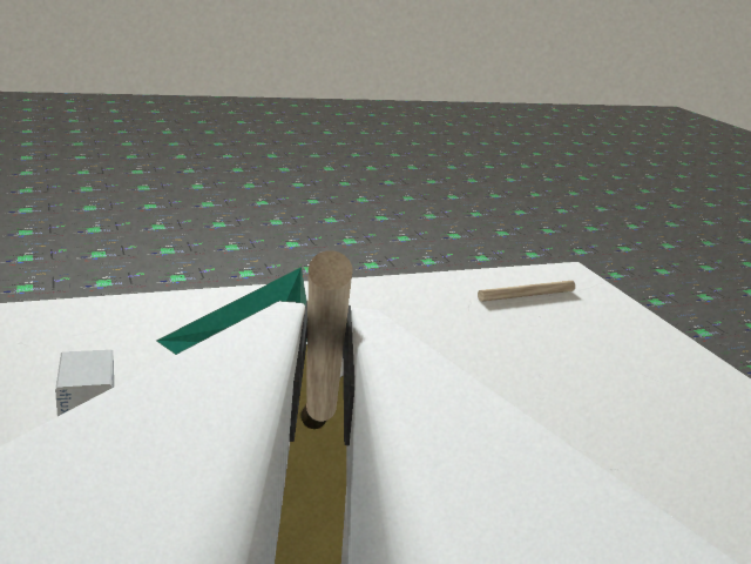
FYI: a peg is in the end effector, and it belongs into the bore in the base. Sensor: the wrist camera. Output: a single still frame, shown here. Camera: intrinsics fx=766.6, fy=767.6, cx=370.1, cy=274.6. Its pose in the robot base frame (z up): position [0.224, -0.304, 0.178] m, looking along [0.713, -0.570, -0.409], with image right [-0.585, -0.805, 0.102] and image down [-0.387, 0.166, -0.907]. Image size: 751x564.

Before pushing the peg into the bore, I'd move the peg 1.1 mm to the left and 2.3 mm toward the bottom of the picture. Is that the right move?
No. That move goes the wrong way. Tilt the peg's back end 9 degrees toward the bottom of the picture, pivoting on its tip. Shift the peg 1.1 mm to the left and 2.3 mm toward the top of the picture. Then slide it straight in.

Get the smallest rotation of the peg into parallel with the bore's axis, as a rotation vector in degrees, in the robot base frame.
[-4, -7, 1]

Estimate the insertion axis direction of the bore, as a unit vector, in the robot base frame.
[0.59, -0.41, -0.69]

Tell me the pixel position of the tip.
[321, 406]

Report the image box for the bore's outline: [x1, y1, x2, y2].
[301, 402, 327, 429]

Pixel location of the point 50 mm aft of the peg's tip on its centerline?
[327, 306]

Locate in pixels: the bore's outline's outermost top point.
[314, 402]

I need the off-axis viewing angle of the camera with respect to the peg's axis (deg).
18 degrees

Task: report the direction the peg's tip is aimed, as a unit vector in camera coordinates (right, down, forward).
[-0.08, 0.47, 0.88]

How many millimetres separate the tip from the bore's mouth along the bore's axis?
Can't tell exactly when looking along the axis: roughly 20 to 41 mm. A side view would settle it.

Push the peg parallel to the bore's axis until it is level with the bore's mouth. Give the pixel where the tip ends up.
[318, 424]

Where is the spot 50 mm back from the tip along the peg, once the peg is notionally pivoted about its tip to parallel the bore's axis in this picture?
[329, 352]

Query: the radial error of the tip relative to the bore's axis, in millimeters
2.6 mm
